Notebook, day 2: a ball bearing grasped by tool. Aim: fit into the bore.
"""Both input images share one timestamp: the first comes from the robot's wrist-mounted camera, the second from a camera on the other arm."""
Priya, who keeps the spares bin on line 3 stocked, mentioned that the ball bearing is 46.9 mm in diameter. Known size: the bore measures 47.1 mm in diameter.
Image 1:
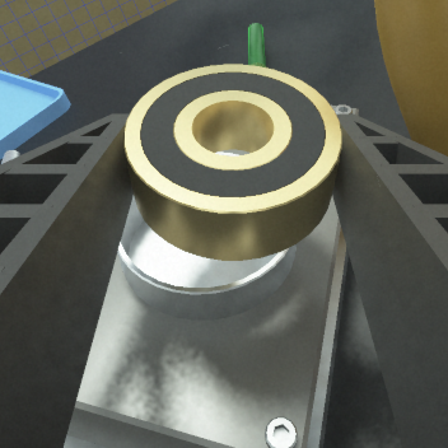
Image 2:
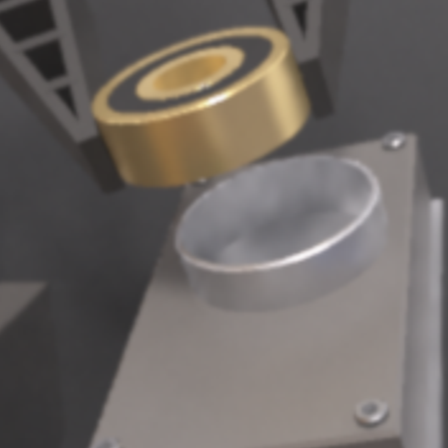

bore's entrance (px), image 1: (205, 212)
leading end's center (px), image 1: (232, 176)
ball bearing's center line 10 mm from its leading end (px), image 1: (232, 145)
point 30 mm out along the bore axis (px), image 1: (195, 127)
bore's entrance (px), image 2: (275, 208)
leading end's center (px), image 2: (213, 135)
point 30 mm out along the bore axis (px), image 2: (238, 93)
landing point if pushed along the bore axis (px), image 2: (238, 207)
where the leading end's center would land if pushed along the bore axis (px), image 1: (235, 229)

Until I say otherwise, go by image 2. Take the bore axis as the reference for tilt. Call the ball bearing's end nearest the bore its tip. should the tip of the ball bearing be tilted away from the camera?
yes

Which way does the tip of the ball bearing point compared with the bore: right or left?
Right

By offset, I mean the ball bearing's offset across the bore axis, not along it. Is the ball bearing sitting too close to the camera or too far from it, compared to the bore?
Too far

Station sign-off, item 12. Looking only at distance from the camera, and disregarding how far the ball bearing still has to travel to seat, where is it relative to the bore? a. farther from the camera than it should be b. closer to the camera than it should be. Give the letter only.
a

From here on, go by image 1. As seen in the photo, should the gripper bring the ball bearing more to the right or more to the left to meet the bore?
It should bring it more to the left.
